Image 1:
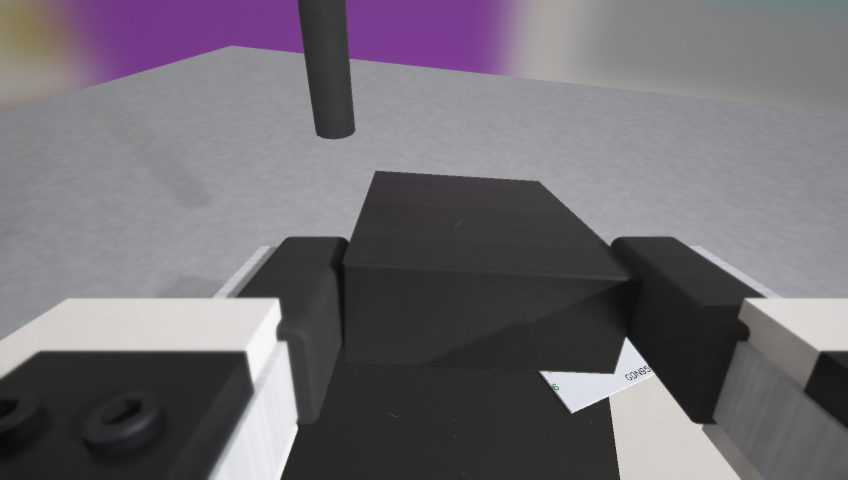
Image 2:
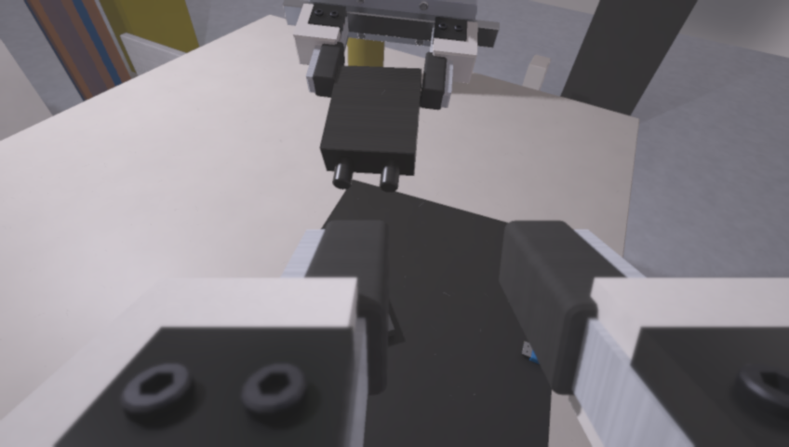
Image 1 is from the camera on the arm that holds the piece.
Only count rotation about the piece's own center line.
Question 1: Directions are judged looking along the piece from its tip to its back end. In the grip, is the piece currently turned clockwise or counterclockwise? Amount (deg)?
Counterclockwise, 4.1°
